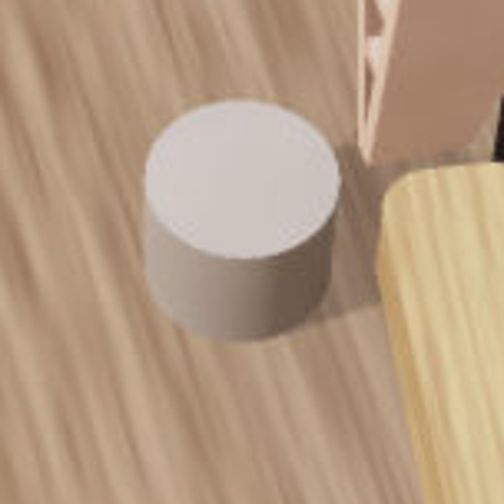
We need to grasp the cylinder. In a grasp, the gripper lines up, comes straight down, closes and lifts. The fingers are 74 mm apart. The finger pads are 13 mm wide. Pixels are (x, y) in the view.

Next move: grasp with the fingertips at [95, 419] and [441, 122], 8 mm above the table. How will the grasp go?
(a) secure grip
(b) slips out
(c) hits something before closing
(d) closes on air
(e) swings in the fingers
a
